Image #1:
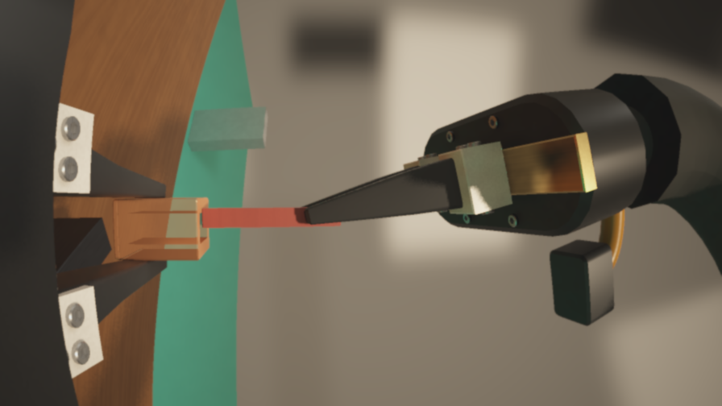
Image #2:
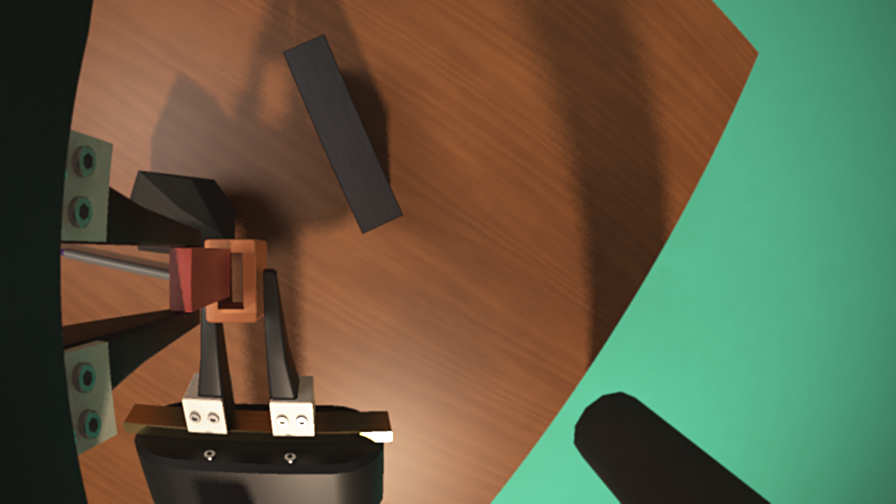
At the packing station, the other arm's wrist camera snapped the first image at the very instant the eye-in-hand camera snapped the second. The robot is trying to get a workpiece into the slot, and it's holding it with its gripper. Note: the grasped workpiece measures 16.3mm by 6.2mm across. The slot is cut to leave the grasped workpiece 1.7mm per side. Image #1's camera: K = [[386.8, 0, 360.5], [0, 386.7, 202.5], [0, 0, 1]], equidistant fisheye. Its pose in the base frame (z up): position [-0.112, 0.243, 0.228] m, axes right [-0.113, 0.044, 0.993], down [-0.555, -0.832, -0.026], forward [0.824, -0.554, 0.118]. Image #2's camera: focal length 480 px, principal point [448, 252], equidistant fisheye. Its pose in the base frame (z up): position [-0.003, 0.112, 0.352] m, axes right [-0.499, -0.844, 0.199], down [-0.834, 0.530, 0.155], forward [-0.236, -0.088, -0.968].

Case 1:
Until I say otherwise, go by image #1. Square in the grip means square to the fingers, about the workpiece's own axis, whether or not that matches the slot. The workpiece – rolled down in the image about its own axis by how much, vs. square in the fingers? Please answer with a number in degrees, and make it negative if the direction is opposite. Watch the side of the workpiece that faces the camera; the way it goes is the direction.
0.0
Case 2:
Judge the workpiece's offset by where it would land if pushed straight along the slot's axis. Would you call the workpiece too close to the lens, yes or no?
No
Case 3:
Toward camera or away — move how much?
3 mm toward the camera.
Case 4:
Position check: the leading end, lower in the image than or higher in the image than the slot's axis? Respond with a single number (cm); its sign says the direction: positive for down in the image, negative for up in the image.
-0.3
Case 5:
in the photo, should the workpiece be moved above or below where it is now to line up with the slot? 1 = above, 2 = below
2
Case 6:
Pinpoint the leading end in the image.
[205, 217]
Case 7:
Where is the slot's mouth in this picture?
[203, 226]
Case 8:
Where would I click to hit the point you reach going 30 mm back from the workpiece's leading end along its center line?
[291, 216]
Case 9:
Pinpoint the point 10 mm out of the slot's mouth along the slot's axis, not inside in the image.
[232, 226]
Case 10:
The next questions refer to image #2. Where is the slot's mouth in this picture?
[229, 280]
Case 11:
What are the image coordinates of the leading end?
[221, 272]
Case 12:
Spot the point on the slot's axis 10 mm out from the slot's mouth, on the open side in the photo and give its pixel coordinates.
[223, 282]
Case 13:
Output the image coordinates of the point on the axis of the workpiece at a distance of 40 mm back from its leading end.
[186, 278]
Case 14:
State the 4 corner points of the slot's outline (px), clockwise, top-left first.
[216, 252], [242, 252], [243, 309], [217, 309]
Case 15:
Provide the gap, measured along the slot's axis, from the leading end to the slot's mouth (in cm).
0.0 cm
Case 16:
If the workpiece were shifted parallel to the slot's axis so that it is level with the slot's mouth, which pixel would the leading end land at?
[222, 272]
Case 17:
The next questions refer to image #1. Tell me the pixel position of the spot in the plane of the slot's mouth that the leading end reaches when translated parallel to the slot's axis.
[204, 217]
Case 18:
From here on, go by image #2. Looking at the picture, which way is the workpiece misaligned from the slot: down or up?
Up
